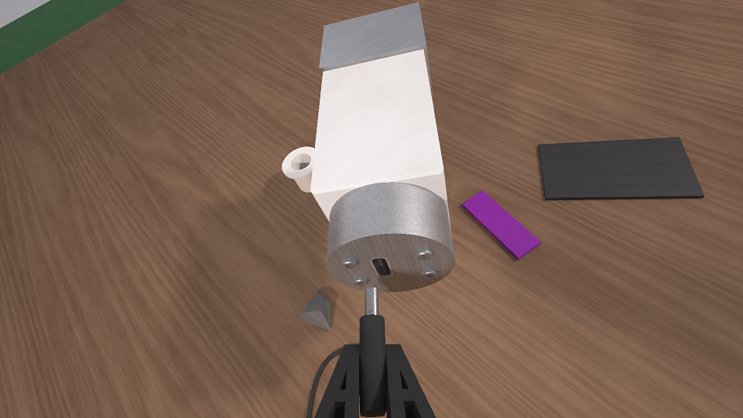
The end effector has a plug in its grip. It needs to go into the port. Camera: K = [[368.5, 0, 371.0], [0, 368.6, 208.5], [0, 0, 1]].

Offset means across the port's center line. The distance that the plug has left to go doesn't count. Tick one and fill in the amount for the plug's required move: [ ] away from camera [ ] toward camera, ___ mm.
Toward camera, 1.4 mm

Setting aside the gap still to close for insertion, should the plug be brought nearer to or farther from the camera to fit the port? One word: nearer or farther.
nearer

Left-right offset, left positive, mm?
3.8 mm

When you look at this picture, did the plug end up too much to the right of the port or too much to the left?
left

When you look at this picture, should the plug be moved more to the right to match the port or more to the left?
right

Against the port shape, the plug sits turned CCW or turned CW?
CW
